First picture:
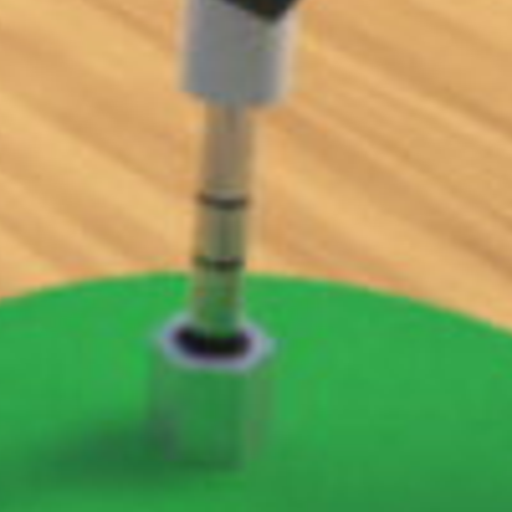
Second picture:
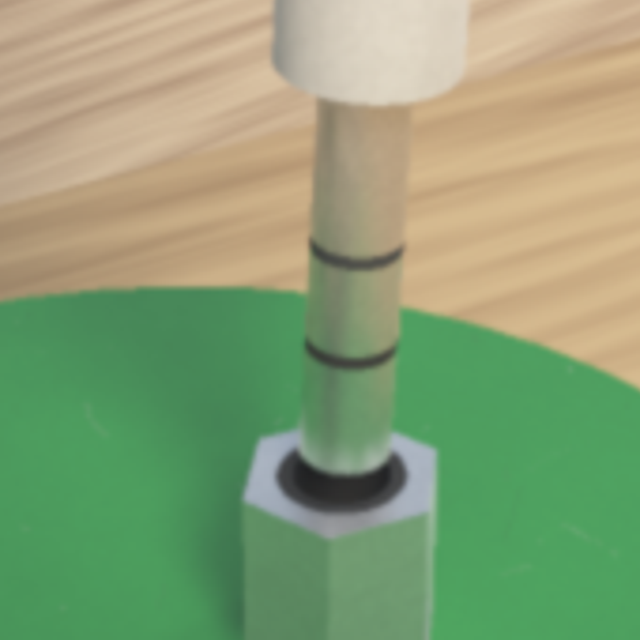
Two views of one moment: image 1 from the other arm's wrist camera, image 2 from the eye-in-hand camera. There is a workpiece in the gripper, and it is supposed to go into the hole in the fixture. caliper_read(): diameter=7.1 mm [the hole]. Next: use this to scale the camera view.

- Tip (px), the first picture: [212, 329]
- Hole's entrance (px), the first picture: [212, 340]
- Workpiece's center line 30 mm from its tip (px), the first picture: [232, 86]
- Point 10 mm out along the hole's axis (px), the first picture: [216, 263]
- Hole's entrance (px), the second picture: [341, 474]
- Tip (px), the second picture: [344, 457]
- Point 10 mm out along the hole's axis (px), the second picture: [342, 347]
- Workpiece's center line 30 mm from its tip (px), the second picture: [367, 62]
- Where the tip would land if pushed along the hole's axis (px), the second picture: [343, 474]
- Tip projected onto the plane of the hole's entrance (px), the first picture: [212, 340]

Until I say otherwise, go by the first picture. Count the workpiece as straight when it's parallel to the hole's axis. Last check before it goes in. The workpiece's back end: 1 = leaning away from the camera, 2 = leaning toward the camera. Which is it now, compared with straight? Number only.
1

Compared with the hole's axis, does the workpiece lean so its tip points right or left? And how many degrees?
Left, 1.1°

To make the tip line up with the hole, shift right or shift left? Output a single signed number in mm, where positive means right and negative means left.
0.0
